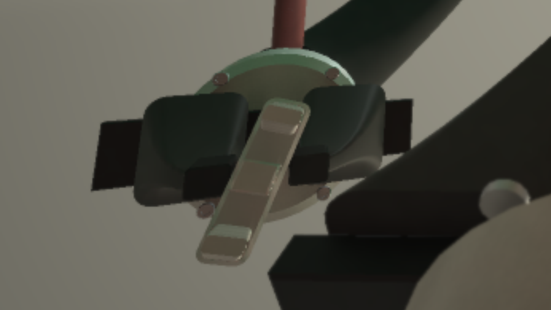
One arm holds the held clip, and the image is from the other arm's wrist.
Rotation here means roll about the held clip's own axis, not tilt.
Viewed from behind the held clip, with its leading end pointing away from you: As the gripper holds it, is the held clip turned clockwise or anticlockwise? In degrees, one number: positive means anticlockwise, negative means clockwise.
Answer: 18
